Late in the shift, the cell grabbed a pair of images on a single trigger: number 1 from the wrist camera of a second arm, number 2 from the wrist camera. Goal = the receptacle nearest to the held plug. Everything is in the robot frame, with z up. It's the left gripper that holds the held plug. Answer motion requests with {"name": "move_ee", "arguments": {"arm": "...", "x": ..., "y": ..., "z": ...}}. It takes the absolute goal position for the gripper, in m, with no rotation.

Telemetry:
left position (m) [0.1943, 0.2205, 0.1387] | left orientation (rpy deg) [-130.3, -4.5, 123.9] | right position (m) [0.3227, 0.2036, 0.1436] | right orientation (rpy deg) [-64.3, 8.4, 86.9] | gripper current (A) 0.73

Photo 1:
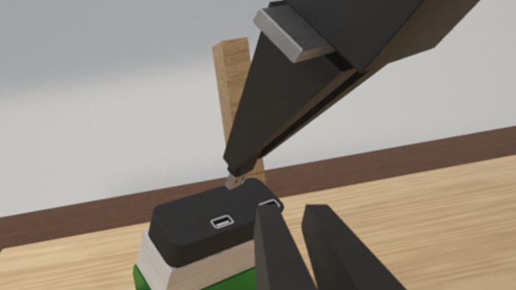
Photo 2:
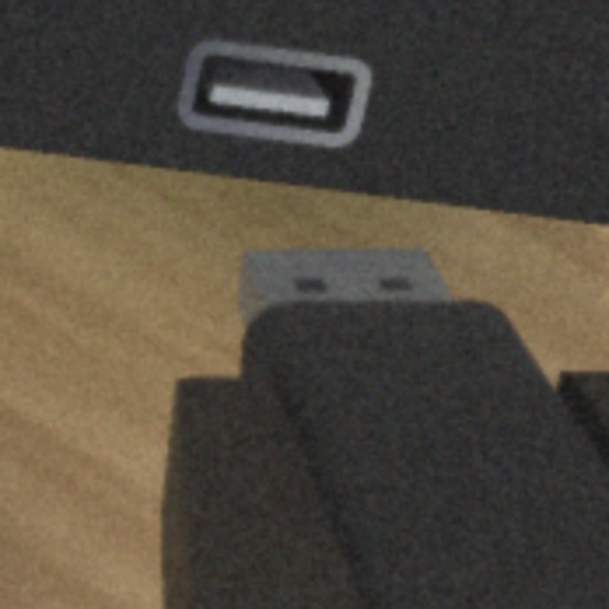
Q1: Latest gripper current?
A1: 0.73 A
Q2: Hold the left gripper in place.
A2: {"name": "move_ee", "arguments": {"arm": "left", "x": 0.1943, "y": 0.2205, "z": 0.1387}}
